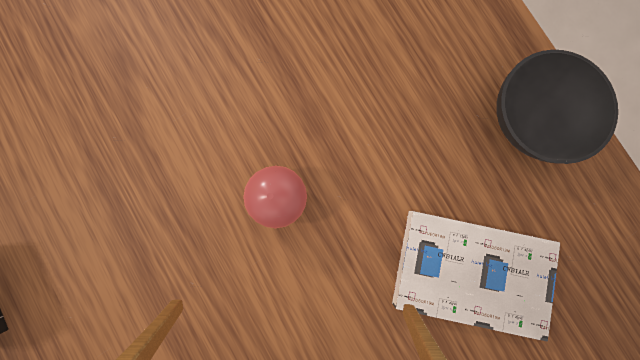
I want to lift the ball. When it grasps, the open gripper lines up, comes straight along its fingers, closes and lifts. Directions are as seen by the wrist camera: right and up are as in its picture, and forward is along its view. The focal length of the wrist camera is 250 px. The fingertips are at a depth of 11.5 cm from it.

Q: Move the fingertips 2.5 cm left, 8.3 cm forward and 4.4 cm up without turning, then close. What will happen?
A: It's held firmly, and lifts cleanly.

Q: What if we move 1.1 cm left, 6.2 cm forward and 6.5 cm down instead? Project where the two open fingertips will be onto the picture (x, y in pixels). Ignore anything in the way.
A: [215, 353] and [358, 356]

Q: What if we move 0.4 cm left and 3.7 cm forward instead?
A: [208, 274] and [375, 277]

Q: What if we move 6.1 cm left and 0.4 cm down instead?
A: [49, 314] and [270, 318]

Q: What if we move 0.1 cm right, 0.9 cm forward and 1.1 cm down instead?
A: [194, 318] and [399, 322]

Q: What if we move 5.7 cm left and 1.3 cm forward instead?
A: [83, 292] and [282, 296]

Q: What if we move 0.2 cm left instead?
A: [177, 304] and [397, 309]

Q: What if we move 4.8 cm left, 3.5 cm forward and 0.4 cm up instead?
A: [134, 267] and [303, 271]
